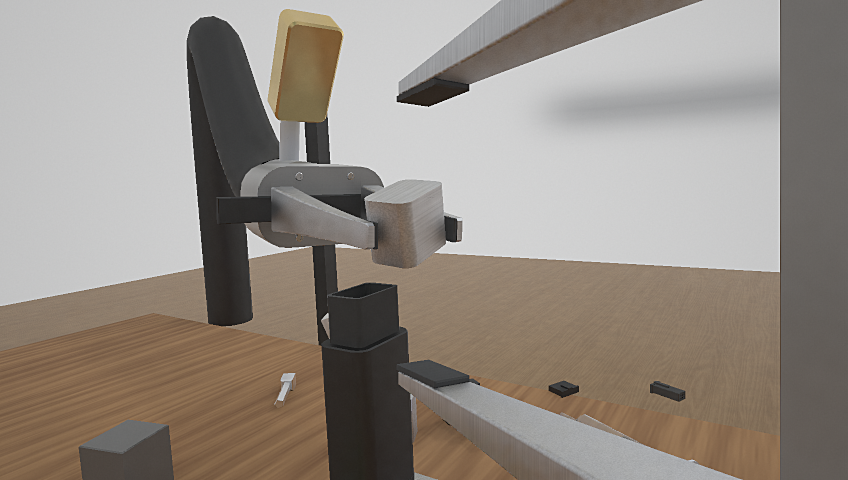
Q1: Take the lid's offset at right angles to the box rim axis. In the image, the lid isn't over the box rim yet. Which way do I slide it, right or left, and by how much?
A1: Left, 22.0 mm
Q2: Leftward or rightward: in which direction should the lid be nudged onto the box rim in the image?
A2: Leftward
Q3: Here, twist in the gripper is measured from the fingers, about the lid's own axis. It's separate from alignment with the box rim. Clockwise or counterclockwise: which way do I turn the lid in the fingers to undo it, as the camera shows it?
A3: clockwise
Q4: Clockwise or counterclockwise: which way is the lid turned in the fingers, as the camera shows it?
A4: counterclockwise
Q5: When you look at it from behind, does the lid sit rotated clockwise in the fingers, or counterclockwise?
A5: counterclockwise
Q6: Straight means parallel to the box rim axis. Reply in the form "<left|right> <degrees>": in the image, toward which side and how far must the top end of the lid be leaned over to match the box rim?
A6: right 4
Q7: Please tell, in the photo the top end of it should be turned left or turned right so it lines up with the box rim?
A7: right
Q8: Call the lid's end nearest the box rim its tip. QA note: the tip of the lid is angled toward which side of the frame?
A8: Right
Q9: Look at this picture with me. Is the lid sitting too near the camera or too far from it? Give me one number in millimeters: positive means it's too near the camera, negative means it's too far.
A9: -20.2 mm
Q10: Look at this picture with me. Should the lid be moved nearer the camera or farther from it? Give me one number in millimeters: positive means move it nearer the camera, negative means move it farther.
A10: +20.2 mm
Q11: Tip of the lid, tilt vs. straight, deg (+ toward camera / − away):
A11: -14°
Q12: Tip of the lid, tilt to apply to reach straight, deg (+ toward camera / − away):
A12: 14°
